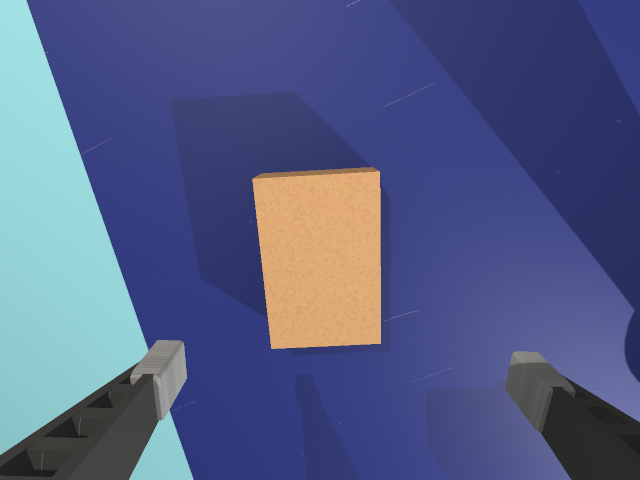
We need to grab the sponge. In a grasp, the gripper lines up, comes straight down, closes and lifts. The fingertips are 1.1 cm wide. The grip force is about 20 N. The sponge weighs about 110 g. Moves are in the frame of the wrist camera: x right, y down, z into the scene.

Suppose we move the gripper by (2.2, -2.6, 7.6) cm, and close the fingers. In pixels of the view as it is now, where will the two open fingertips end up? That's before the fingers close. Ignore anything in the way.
(286, 258) and (469, 264)

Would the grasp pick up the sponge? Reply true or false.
false

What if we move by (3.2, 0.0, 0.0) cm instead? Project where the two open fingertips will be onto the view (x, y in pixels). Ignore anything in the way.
(296, 360) and (617, 370)

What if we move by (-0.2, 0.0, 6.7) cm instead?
(234, 312) and (428, 318)

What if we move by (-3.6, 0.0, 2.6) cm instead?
(114, 335) and (371, 344)

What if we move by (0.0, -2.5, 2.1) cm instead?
(209, 267) and (474, 276)
